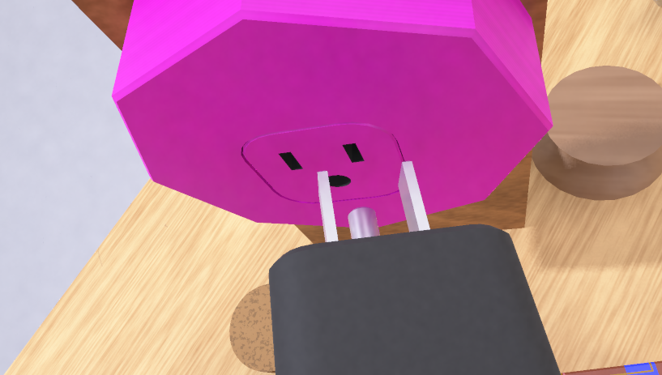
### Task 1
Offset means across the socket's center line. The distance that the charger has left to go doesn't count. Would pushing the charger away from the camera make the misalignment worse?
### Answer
No
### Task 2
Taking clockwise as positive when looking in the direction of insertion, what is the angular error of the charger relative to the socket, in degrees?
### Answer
16°
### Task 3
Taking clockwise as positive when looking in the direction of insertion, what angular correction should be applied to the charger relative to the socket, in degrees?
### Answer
-16°
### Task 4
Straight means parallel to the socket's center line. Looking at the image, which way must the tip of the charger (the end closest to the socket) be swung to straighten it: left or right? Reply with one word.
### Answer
right
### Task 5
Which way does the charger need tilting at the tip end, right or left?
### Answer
Right
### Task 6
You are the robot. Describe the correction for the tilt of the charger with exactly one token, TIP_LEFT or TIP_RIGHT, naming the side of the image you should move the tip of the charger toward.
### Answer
TIP_RIGHT
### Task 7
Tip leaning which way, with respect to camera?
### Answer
Away from the camera.
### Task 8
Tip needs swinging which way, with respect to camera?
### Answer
Toward the camera.
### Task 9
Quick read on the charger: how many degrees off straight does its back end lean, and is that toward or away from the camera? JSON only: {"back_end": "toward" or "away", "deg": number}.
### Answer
{"back_end": "toward", "deg": 8}
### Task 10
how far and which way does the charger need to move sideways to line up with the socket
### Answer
5.9 mm left
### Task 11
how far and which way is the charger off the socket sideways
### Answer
5.9 mm right
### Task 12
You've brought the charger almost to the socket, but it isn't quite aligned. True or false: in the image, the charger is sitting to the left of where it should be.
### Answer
False
